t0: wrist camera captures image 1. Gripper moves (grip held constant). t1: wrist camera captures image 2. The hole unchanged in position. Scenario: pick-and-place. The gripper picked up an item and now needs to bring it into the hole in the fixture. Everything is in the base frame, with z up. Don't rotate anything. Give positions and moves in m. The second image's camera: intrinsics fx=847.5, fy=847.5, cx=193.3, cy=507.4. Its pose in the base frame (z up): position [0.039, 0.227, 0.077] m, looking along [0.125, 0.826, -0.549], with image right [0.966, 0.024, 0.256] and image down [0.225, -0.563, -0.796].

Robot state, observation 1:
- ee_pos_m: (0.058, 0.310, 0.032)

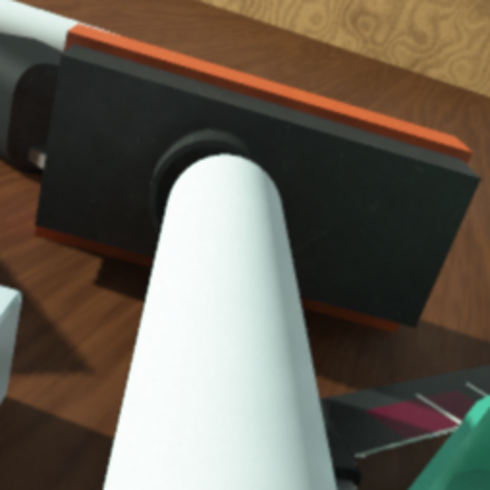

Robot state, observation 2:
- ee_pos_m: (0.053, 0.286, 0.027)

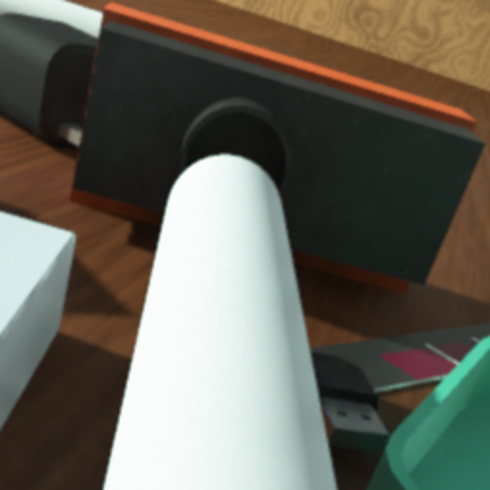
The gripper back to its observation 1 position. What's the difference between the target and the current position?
(0.005, 0.024, 0.005)
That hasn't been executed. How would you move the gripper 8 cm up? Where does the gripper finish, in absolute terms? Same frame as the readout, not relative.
(0.053, 0.286, 0.107)
